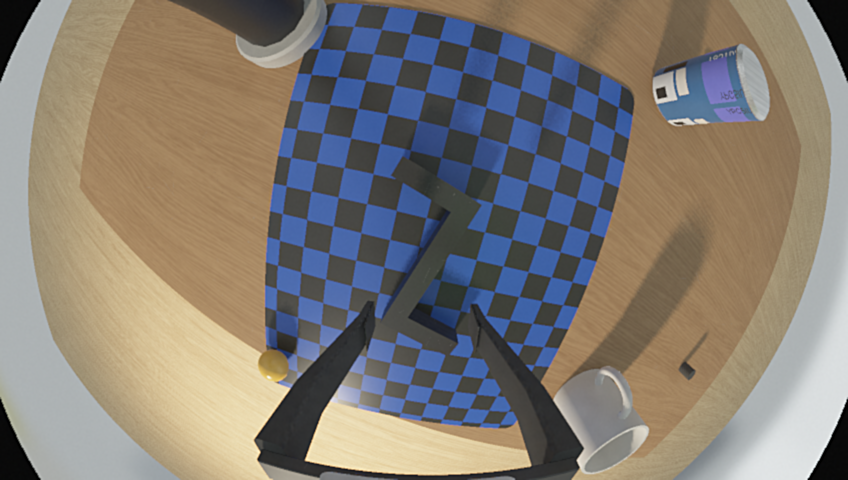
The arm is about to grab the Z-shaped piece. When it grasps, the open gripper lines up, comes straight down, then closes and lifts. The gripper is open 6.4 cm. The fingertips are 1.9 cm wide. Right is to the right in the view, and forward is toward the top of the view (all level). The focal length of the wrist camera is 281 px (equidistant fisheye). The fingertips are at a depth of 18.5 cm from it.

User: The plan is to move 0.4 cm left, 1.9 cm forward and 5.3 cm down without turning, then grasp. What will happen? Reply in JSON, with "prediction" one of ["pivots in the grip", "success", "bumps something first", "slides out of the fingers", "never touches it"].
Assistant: {"prediction": "success"}
